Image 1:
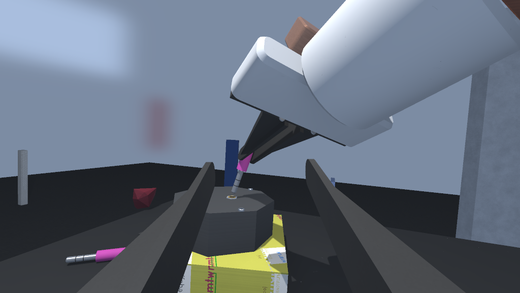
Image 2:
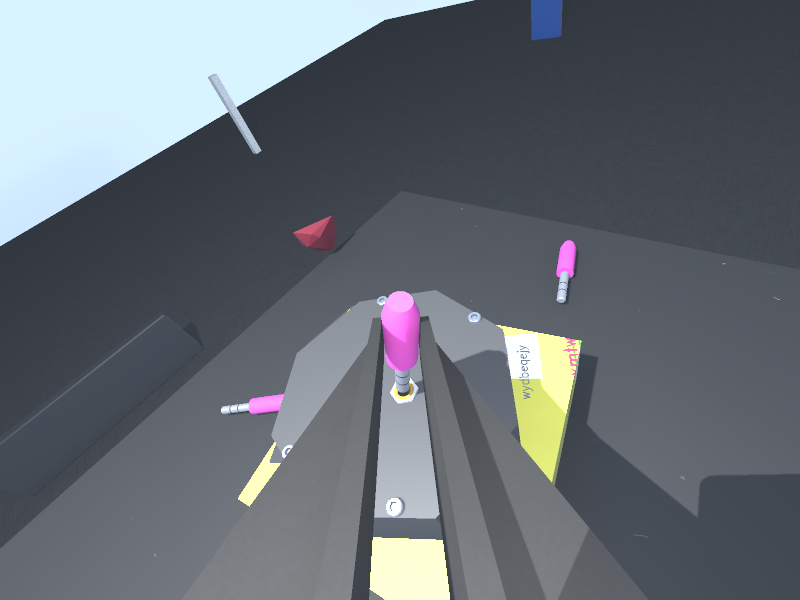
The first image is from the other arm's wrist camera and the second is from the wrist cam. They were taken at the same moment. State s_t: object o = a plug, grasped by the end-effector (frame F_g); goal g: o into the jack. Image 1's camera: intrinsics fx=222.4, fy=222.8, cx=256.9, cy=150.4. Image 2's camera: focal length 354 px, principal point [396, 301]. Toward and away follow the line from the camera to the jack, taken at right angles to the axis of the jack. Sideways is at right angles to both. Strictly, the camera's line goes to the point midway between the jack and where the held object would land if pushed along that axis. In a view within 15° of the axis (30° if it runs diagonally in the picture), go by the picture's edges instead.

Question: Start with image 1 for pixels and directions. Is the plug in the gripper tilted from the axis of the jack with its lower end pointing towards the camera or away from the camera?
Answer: Away

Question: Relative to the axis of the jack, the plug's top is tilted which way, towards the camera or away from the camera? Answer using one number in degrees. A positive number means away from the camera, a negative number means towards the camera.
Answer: -2

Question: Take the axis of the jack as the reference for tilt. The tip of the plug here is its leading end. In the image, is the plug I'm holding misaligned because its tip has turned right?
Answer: No

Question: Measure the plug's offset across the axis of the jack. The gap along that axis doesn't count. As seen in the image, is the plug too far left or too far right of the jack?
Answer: Too far right

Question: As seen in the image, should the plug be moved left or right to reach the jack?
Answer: Left

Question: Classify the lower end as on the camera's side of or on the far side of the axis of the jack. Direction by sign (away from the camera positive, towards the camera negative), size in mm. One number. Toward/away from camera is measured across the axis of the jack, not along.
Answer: -1.3

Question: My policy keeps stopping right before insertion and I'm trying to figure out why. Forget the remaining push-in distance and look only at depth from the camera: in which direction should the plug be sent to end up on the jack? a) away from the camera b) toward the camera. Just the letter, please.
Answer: a

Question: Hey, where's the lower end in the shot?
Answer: [233, 192]

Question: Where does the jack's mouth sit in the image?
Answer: [231, 196]

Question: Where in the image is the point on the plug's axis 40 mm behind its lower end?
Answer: [244, 162]

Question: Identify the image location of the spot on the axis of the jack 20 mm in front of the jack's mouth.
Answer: [232, 181]

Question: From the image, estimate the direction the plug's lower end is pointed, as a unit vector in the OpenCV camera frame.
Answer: [-0.34, 0.94, 0.05]

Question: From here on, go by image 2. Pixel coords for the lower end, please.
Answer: [402, 386]

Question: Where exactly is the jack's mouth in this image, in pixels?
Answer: [403, 390]

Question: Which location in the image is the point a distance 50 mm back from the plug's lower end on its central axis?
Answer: [401, 329]

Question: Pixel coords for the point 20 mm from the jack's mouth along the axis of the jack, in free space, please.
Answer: [391, 368]

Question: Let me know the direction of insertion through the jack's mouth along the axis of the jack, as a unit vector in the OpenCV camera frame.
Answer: [0.29, 0.66, 0.70]

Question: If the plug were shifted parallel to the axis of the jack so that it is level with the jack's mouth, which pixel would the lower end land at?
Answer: [406, 393]

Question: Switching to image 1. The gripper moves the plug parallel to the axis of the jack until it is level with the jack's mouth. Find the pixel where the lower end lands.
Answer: [233, 197]

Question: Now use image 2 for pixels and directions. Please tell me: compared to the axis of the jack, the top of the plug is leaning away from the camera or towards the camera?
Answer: Towards

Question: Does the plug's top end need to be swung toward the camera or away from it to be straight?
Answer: The top end needs to be swung away from the camera.
